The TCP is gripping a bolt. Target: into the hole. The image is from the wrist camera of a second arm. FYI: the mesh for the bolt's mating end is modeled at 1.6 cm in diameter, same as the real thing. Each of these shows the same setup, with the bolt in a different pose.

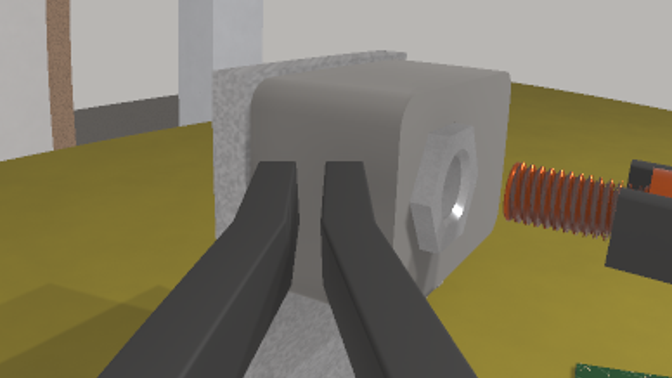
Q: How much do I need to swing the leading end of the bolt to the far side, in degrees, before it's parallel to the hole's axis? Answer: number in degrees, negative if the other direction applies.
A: 0
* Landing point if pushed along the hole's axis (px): x=458, y=180

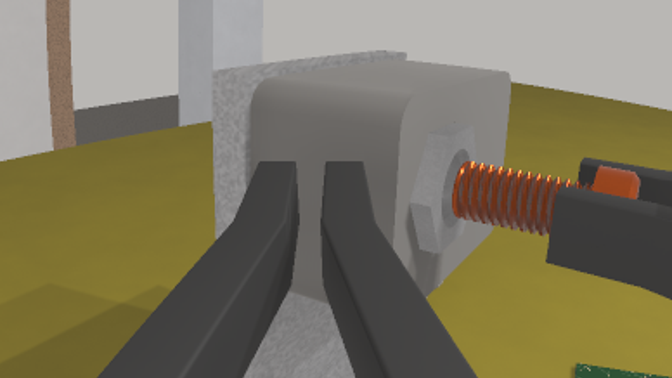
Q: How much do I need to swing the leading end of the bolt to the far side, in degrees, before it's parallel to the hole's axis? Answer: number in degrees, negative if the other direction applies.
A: 0
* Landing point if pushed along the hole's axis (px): x=457, y=188

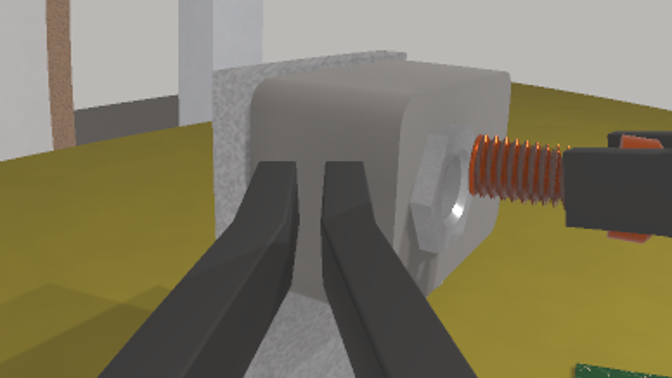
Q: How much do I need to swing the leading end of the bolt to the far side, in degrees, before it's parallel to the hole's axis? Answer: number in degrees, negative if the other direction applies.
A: 6
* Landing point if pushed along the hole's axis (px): x=451, y=160

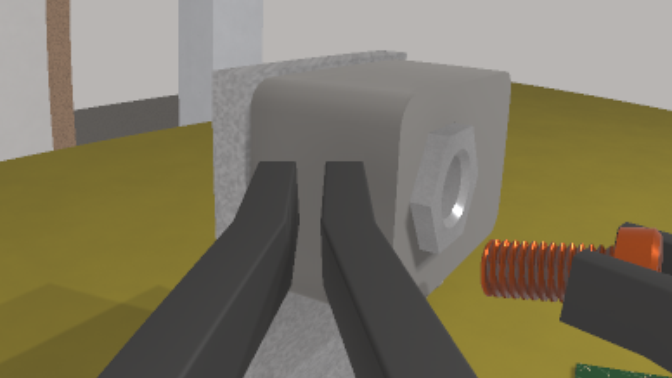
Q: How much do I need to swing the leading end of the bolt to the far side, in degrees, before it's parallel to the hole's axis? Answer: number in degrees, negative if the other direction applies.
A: -5
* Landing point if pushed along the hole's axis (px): x=449, y=258

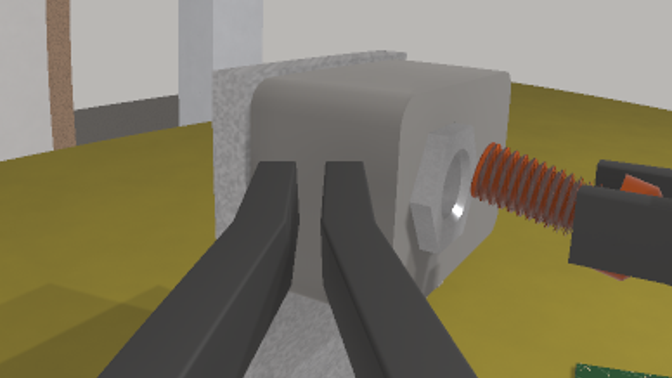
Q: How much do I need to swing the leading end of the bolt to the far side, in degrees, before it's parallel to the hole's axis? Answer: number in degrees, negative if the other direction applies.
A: 4
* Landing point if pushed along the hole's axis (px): x=459, y=165
